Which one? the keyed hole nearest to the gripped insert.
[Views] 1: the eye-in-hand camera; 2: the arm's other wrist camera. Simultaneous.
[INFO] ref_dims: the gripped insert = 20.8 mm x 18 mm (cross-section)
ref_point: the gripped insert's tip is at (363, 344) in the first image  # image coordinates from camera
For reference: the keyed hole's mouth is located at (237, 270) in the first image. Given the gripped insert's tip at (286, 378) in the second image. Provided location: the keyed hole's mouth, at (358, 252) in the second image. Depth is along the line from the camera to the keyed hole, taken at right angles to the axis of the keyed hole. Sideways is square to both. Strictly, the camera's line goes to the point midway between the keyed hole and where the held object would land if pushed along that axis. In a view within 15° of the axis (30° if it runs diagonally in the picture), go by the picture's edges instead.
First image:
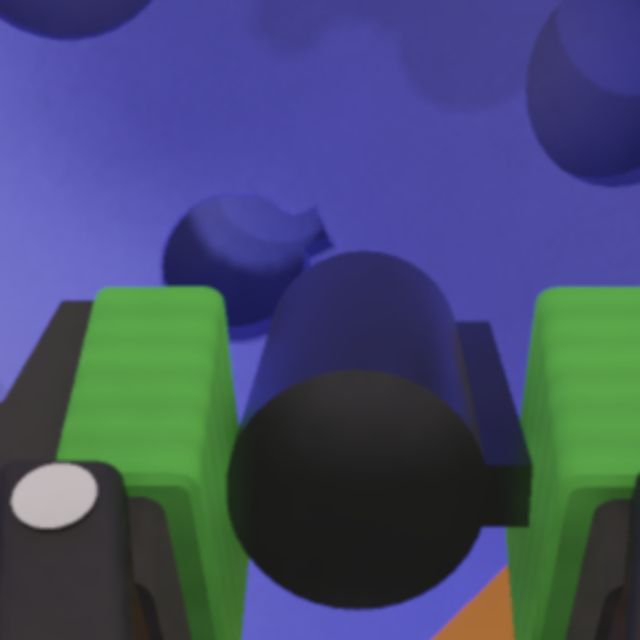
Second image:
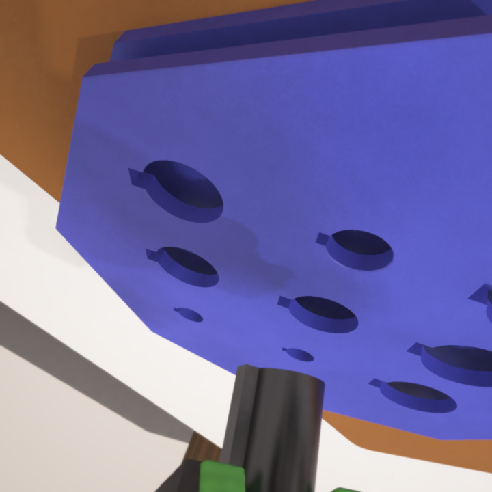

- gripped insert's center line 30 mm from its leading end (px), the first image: (358, 466)
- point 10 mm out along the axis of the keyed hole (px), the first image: (244, 292)
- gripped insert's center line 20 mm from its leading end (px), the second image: (273, 472)
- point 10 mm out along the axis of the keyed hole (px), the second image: (351, 281)
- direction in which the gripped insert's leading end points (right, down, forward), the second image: [0.18, -0.87, 0.45]
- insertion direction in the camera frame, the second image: [0.33, -0.78, 0.53]
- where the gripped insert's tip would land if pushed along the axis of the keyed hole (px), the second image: (327, 241)
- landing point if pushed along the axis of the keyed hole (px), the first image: (304, 240)
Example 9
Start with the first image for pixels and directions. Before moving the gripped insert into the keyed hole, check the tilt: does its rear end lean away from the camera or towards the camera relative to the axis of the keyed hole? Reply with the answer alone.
towards
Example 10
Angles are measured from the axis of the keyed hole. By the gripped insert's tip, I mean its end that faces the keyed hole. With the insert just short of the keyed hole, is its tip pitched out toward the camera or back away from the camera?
Back away from the camera
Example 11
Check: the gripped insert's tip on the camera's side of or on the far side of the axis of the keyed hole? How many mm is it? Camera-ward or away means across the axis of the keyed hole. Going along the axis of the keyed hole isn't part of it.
camera's side, 0.1 mm
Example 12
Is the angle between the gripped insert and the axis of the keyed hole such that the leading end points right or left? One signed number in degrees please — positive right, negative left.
+10
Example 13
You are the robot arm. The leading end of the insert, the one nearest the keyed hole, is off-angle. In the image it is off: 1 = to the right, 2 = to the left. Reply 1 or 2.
1
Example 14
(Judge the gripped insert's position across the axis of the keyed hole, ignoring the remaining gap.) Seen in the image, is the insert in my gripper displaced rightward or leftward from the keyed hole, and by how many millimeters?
Rightward, 9.3 mm
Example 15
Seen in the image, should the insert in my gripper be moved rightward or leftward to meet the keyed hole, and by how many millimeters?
Leftward, 9.3 mm
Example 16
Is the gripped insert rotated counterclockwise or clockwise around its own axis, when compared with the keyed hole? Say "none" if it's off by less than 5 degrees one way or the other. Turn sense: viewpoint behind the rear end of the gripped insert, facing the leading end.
clockwise
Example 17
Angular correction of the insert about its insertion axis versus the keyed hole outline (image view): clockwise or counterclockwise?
counterclockwise
